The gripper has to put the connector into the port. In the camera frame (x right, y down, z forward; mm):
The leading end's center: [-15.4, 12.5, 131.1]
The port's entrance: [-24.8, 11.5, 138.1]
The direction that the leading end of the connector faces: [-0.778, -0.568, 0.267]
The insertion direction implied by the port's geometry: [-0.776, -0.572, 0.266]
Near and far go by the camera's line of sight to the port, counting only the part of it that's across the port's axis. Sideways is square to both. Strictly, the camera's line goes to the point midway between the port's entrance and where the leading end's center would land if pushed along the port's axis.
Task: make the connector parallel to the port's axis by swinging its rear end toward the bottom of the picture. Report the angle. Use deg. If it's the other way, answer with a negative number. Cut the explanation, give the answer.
0

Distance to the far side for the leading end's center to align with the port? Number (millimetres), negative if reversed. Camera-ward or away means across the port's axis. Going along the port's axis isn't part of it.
5.4

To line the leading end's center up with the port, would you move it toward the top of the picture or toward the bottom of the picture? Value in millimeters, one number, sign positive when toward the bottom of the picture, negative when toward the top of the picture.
3.9
